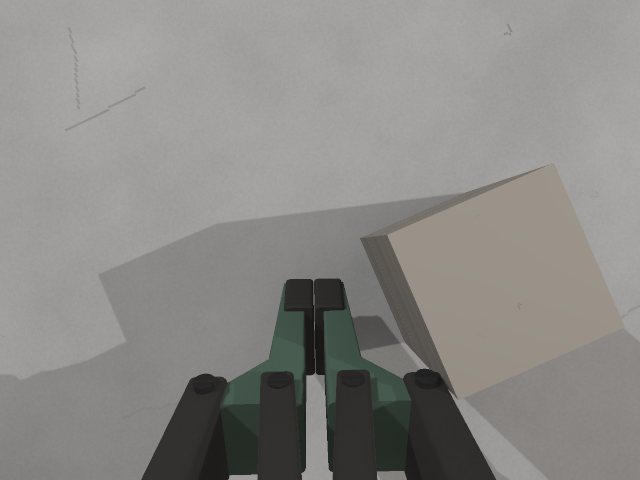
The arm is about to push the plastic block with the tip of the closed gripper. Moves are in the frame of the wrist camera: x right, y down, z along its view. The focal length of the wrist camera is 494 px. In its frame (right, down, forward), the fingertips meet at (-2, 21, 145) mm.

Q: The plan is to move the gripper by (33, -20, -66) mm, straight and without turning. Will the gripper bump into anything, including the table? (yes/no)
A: yes

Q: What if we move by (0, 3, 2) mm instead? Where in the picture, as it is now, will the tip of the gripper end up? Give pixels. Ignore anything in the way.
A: (314, 320)
